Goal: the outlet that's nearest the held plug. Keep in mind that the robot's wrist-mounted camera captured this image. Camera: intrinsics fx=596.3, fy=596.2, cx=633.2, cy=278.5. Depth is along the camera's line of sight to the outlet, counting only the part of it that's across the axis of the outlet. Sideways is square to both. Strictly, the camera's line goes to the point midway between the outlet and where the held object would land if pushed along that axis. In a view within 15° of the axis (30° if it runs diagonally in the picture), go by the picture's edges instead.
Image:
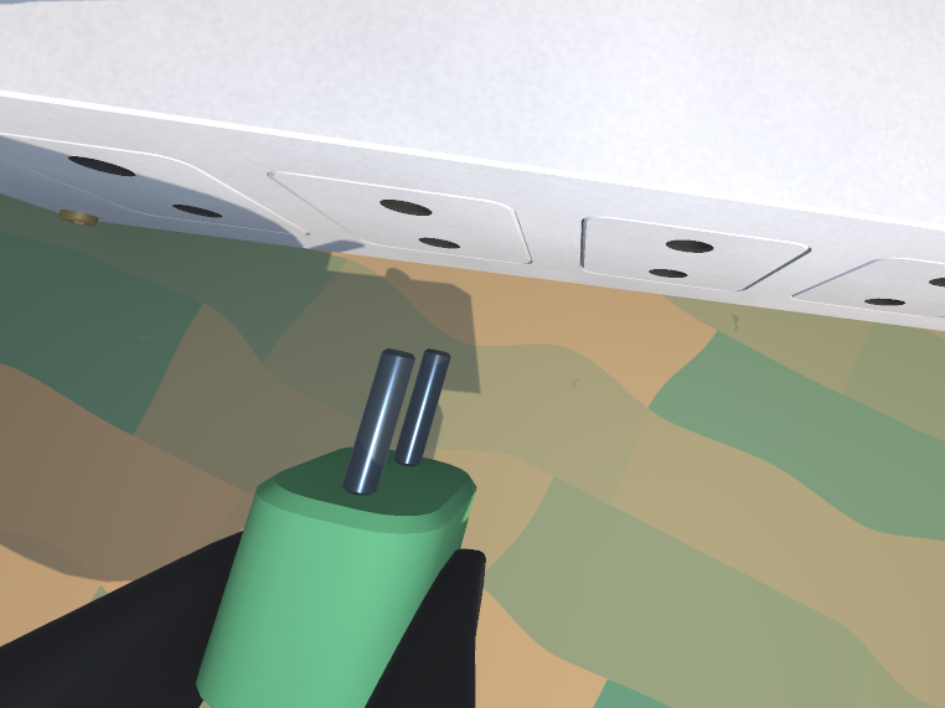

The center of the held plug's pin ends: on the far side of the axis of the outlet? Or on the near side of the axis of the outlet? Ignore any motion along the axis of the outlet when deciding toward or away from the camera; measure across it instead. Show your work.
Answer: Tip at [421, 351], outlet at [424, 227]
Gap along the axis ≈ 17.3 mm
Pushed straight in, it lands at [441, 239]
Its miss has a component of 8.8 px to the far side
Scale that way ≈ 1.43 px/mm
Offset = 8.8 / 1.43 = 6.2 mm
So: Far side
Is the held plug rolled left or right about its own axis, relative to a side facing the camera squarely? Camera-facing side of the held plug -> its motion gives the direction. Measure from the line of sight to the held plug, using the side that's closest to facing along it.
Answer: Left
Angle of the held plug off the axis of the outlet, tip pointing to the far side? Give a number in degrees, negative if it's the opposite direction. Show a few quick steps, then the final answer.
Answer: If it were straight, the held plug would be seen about 88° from end-on
It's seen about 94° from end-on
Its rear end leans 94 - 88 = 6° to the far side, so its tip points to the near side
So: -6
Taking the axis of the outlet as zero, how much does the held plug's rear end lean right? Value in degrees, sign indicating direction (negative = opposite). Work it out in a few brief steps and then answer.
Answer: Tip at [421, 351]
30 mm back along its center line: [361, 556]
If it were straight, that would be at [382, 565]
The difference has a component of 22.2 px left
At about 7.57 px/mm, that's 22.2 / 7.57 = 2.9 mm
Its rear end leans asin(2.9 / 30) = 6° that way, so its tip points right
So: -6
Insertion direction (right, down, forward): [0.11, -0.97, 0.19]
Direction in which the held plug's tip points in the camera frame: [0.24, -0.96, 0.13]
